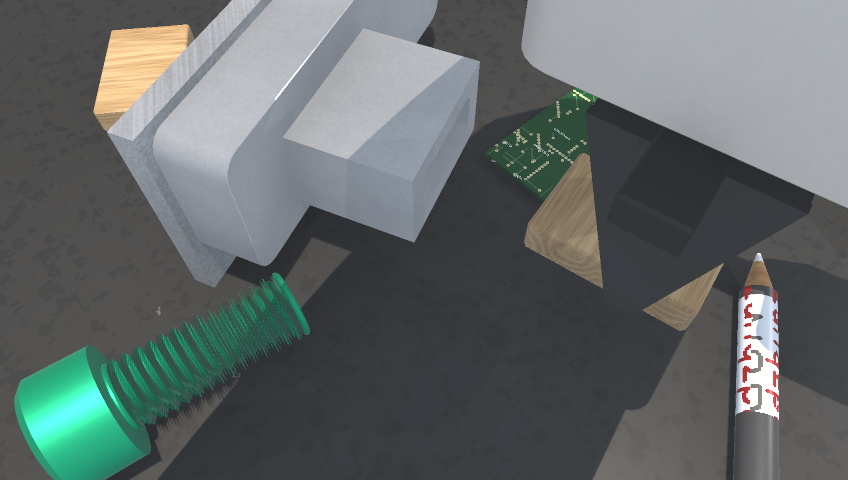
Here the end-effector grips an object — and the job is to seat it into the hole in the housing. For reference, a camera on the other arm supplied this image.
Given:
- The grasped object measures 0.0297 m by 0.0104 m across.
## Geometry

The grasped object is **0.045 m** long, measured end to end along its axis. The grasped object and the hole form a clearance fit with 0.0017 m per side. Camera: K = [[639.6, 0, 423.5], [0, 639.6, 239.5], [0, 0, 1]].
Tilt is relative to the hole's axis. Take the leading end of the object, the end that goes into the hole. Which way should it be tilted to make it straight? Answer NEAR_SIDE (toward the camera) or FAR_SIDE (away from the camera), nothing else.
NEAR_SIDE

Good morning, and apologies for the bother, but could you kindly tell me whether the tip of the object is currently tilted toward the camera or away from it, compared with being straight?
Away

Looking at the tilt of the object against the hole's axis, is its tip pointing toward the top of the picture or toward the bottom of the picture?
Up

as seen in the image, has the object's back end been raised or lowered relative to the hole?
it's been lowered.

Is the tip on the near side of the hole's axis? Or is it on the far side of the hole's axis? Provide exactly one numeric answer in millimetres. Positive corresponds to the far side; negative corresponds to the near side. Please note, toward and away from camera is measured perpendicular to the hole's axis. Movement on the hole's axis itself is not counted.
2

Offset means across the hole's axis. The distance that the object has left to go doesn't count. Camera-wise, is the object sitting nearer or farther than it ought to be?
farther

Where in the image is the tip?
(552, 197)

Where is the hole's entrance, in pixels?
(447, 151)

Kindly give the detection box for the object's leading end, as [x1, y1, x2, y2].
[524, 154, 579, 241]

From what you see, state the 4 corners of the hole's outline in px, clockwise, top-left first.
(470, 93), (467, 128), (423, 211), (423, 179)

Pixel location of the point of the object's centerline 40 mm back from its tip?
(694, 270)

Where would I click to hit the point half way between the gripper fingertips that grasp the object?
(648, 258)

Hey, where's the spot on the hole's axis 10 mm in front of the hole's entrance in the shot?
(481, 162)

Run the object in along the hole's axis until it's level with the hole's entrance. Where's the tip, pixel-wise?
(445, 162)

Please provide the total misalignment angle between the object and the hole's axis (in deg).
11.8°
